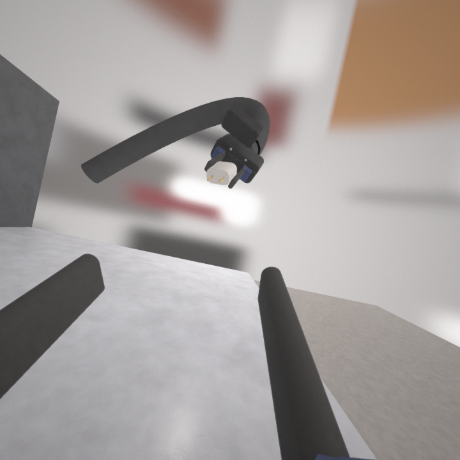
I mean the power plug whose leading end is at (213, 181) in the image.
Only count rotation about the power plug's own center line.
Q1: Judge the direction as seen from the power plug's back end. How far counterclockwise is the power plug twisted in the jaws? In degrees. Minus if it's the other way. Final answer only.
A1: -29
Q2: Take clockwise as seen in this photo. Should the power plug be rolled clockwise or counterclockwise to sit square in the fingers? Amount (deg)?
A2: clockwise, 29 degrees
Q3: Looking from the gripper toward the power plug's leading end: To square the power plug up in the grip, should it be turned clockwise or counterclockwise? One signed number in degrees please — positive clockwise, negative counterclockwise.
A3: -29
